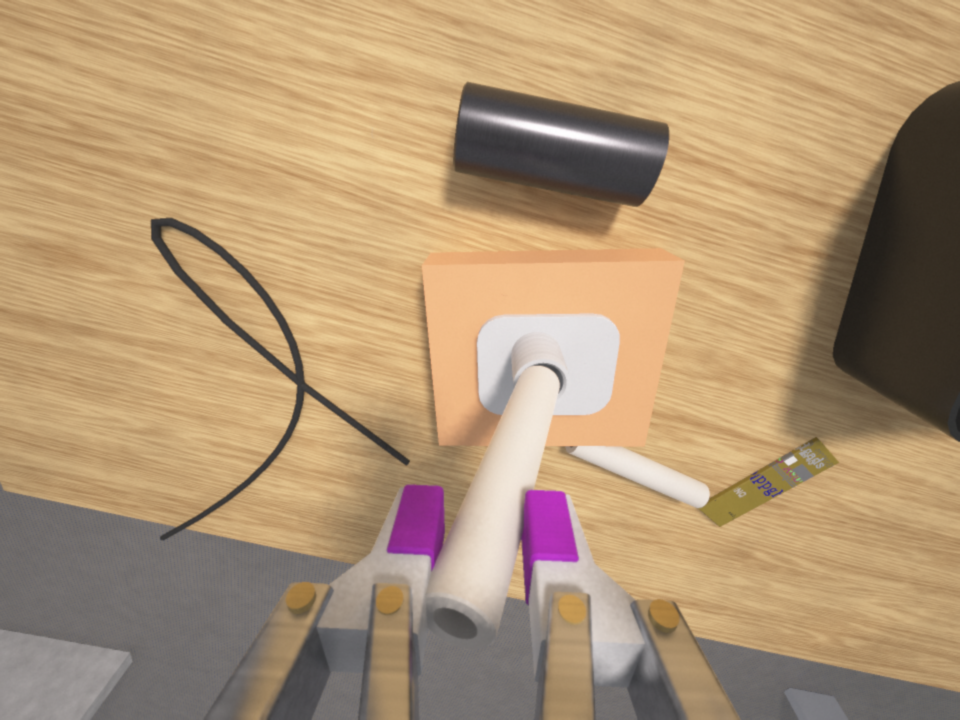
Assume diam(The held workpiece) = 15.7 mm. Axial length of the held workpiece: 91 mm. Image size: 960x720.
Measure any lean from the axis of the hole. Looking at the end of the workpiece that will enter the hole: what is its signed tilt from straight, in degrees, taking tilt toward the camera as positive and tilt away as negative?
-4°
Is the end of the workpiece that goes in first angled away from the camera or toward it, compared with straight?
away
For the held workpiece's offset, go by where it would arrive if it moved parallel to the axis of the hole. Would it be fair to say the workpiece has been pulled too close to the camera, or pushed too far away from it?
pulled
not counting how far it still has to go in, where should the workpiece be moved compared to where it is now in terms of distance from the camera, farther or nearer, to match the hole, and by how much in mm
farther, 1.8 mm
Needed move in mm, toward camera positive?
-1.8 mm
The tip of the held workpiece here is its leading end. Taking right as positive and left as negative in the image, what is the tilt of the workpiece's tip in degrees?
15°
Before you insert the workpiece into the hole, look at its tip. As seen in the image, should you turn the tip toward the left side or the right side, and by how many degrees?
The left side, 15 degrees
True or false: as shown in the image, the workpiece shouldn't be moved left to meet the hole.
True
